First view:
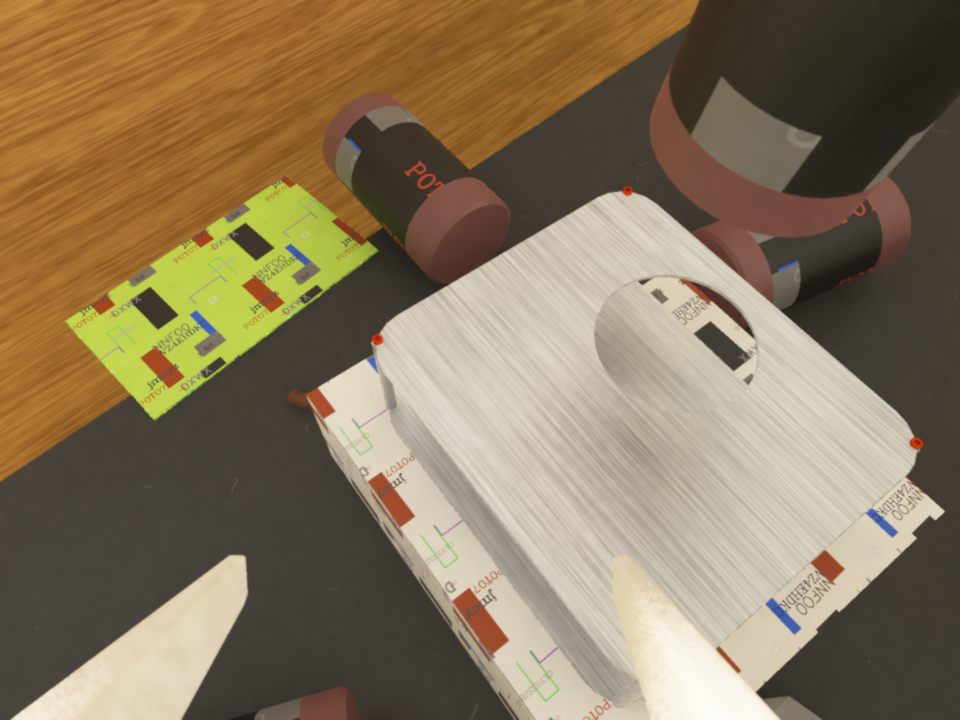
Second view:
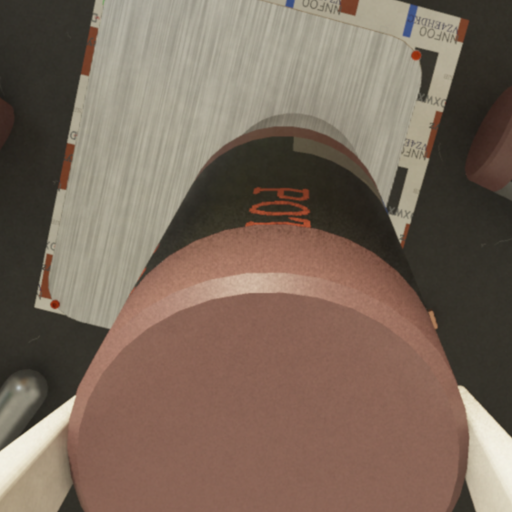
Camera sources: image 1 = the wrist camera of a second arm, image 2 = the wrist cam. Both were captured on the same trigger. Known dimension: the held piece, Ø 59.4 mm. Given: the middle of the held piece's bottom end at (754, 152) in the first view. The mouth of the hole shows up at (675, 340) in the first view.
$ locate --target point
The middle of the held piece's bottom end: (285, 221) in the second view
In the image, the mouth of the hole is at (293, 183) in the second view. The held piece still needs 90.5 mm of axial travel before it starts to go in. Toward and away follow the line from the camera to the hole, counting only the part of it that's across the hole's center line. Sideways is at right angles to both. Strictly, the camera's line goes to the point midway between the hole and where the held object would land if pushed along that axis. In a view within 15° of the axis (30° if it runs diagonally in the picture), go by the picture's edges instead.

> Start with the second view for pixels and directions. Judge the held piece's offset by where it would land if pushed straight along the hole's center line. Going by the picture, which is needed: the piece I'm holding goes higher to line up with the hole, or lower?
lower

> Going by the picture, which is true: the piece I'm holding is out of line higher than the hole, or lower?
higher
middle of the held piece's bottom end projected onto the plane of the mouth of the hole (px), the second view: (296, 180)
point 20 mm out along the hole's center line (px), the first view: (689, 309)
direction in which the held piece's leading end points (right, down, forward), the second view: [-0.03, -0.29, 0.96]
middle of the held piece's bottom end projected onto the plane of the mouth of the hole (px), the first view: (674, 335)
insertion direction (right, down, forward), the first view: [-0.01, 0.51, 0.86]
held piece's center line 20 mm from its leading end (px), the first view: (791, 94)

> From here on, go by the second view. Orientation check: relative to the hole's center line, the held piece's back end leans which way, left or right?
right

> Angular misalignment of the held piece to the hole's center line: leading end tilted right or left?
left
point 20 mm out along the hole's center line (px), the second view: (291, 190)
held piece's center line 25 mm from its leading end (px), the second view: (283, 251)

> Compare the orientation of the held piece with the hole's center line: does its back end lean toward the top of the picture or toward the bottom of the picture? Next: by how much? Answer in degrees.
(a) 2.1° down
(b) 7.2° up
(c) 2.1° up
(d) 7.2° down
d

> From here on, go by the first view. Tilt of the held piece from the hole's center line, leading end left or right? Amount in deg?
left, 7.5°

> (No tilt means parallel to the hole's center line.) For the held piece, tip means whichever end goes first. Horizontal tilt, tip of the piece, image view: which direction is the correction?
Right
